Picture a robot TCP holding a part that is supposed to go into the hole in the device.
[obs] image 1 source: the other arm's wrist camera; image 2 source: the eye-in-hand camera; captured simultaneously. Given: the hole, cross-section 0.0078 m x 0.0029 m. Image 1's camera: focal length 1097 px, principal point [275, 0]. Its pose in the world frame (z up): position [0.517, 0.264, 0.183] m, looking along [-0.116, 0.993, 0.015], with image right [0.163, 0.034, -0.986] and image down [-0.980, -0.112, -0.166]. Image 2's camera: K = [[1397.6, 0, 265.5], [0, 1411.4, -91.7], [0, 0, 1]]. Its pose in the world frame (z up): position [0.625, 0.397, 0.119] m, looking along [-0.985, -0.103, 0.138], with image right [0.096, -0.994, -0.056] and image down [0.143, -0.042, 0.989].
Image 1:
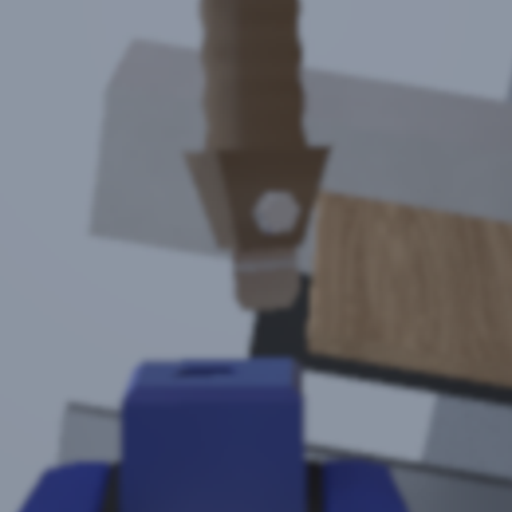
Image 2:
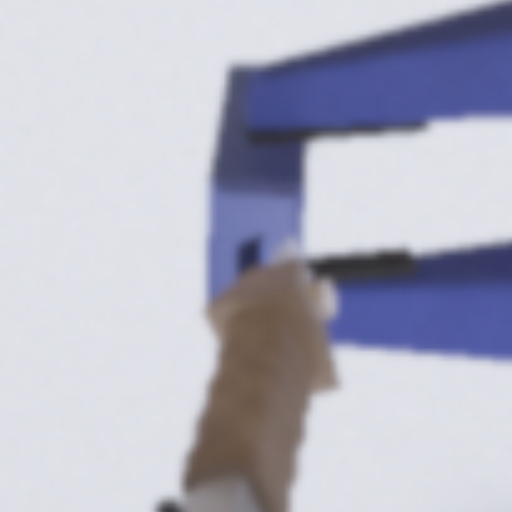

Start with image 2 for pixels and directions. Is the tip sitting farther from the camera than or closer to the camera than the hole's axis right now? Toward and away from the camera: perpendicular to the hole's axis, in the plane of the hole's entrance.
Closer

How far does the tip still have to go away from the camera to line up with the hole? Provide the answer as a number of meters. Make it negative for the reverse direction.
+0.0063

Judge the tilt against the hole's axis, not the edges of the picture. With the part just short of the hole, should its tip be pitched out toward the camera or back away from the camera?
Back away from the camera

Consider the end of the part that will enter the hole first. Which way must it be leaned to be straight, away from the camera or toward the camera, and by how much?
Away from the camera, 2°

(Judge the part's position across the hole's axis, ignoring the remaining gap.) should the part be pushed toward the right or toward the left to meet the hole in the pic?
toward the left

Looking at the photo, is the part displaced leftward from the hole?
No

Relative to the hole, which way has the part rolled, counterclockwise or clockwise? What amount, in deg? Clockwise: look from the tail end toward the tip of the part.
24° counterclockwise

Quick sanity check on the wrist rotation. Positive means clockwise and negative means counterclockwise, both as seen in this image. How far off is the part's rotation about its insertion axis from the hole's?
-24°

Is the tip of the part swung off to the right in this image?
Yes.

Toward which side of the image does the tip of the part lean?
Right

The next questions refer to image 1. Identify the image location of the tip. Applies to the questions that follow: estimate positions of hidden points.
[262, 308]

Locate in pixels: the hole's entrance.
[208, 370]

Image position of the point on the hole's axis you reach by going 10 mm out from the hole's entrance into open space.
[208, 279]

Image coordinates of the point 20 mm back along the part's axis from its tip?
[254, 118]

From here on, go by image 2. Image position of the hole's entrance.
[249, 262]

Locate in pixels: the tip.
[294, 257]

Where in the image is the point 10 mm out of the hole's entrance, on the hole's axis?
[244, 309]

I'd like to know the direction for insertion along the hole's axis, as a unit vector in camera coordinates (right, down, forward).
[0.05, -0.31, 0.95]

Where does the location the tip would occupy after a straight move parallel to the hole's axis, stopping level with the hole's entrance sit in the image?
[296, 220]

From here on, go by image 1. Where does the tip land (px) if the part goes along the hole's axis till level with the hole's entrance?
[263, 386]
